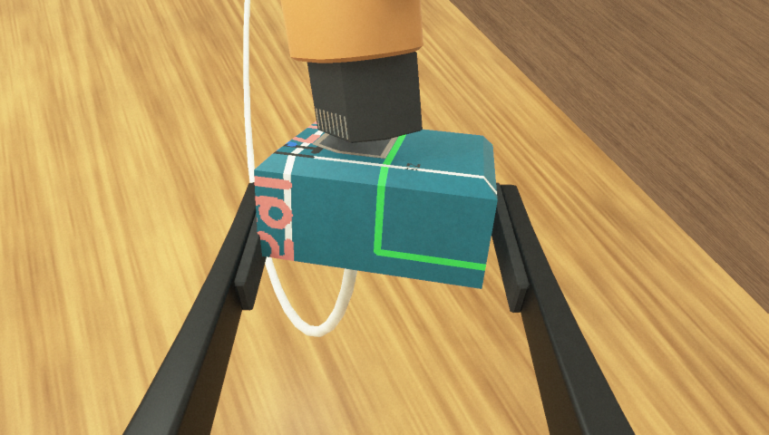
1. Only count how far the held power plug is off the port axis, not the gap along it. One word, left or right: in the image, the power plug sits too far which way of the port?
right

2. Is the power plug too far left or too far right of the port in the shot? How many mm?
Right, 0.8 mm

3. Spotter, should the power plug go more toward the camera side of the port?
No

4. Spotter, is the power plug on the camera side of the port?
Yes

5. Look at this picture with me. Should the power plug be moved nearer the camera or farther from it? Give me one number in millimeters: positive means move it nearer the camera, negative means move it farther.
-10.3 mm

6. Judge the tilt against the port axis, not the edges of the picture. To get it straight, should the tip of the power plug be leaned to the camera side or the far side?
Lean it 2° to the far side.

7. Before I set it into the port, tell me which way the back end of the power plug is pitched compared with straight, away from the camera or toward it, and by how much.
Away from the camera by 2°

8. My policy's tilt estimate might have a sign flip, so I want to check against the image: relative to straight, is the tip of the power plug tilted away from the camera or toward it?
The tip is tilted toward the camera.

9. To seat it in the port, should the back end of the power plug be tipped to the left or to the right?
right
